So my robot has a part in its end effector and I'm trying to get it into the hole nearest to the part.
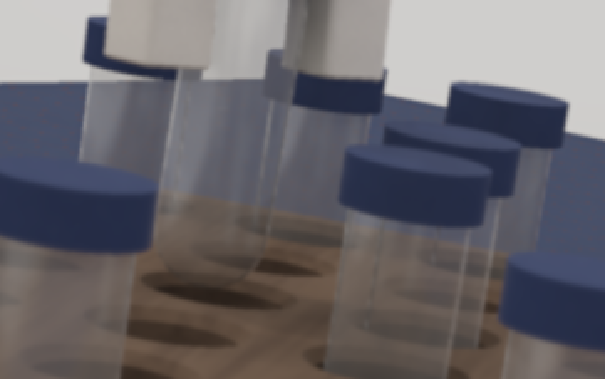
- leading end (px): [201, 286]
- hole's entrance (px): [219, 290]
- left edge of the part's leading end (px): [190, 284]
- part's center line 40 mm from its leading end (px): [245, 23]
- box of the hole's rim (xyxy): [152, 274, 286, 306]
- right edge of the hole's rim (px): [286, 300]
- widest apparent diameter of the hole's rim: 136 px
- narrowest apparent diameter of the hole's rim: 26 px
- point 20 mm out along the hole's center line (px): [237, 160]
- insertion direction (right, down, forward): [-0.17, 0.95, 0.25]
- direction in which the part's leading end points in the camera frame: [-0.19, 0.96, 0.22]
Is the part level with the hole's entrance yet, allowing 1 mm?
yes
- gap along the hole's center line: 0.6 mm
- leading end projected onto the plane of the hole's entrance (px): [200, 290]
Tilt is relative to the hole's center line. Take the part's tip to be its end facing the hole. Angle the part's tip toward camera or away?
away
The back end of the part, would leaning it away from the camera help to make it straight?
No
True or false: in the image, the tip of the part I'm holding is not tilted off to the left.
False
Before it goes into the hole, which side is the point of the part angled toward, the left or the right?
It's angled toward the left.
